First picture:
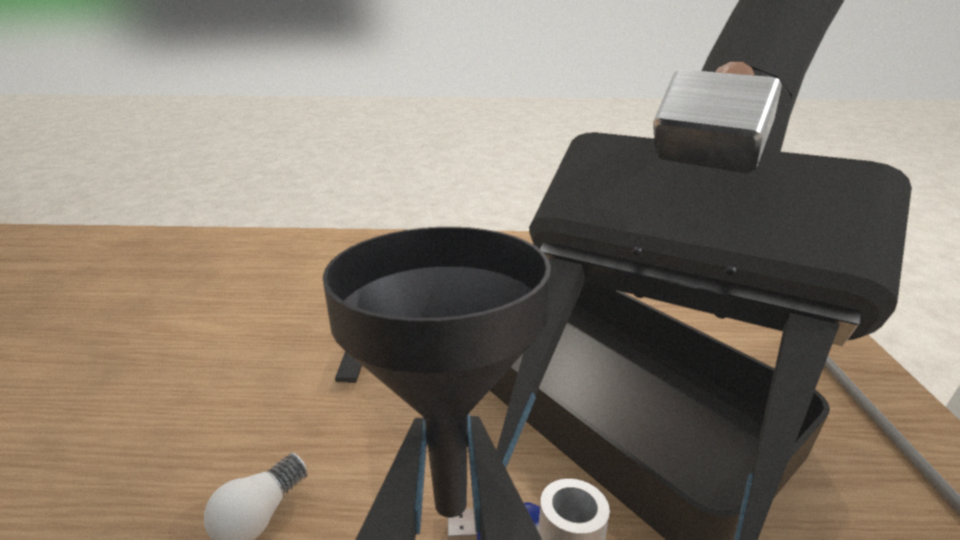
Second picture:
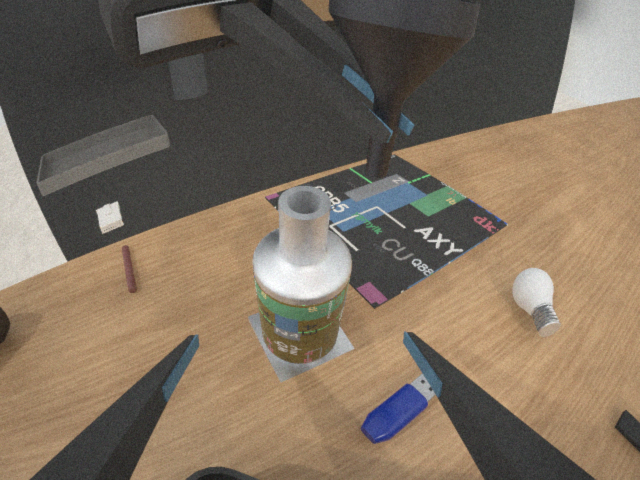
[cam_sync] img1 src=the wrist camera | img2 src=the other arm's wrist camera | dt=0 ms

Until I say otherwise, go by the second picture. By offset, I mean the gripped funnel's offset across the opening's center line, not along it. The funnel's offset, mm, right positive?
23.1 mm
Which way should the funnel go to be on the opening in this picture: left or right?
left
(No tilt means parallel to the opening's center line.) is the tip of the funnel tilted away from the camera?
no
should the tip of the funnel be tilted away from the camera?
yes
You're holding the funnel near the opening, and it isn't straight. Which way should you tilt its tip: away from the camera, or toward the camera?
away
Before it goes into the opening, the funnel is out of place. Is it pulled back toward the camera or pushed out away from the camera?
Pushed out
